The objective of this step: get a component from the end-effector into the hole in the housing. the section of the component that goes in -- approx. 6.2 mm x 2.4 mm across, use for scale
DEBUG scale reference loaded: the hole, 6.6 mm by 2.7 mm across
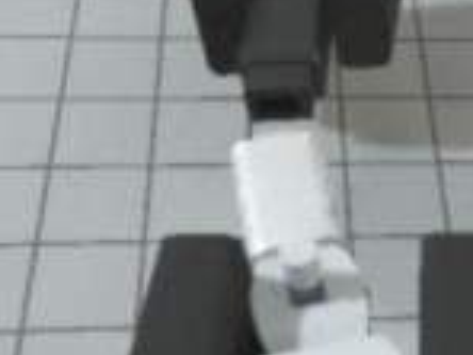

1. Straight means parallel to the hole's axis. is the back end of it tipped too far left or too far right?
right

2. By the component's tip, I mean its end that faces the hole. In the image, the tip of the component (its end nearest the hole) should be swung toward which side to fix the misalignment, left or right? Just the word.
right

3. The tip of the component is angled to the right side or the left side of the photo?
It is angled to the left side.
